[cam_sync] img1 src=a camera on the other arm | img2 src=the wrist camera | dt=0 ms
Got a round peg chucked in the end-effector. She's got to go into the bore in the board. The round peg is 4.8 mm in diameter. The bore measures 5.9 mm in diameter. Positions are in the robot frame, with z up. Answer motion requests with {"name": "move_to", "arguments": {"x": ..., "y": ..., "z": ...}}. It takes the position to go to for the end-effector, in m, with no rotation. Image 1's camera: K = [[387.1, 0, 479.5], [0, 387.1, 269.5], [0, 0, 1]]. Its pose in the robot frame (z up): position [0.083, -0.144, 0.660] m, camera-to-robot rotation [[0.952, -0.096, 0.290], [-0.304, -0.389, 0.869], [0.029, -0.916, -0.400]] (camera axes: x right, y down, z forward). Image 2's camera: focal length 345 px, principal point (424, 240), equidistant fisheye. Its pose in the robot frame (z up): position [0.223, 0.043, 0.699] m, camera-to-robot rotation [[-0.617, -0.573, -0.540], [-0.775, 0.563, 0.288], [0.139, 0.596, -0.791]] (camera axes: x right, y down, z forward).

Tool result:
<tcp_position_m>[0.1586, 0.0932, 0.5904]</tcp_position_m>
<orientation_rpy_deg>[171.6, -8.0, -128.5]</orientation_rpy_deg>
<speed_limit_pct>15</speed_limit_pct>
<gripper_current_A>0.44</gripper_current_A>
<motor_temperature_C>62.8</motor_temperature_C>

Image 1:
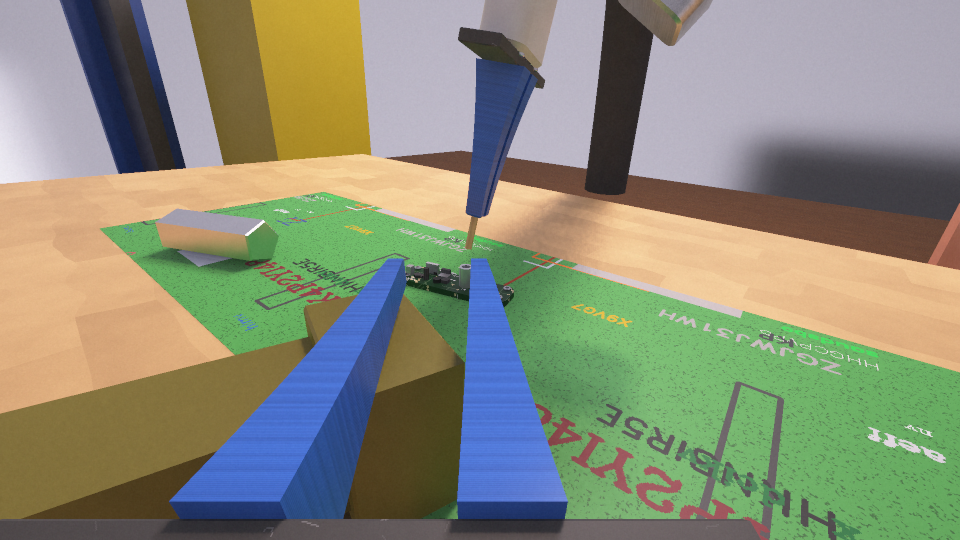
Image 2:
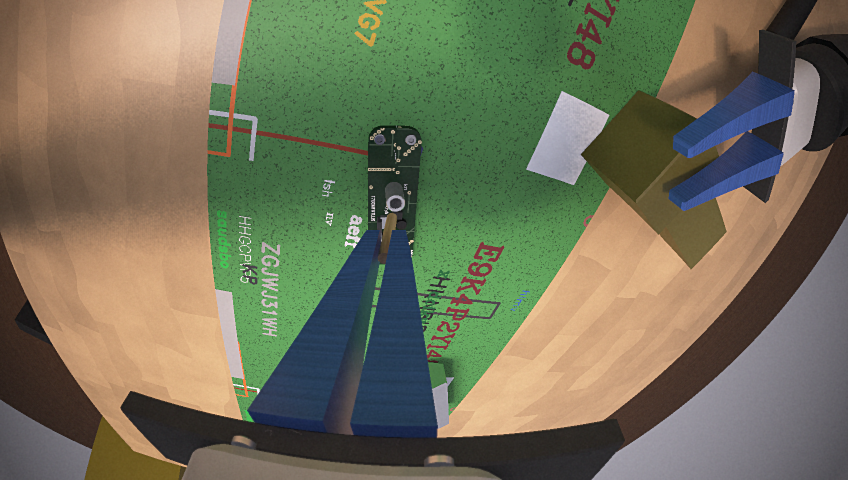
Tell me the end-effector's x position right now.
0.1586 m
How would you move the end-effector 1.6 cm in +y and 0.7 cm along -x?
{"name": "move_to", "arguments": {"x": 0.1516, "y": 0.1092, "z": 0.5904}}
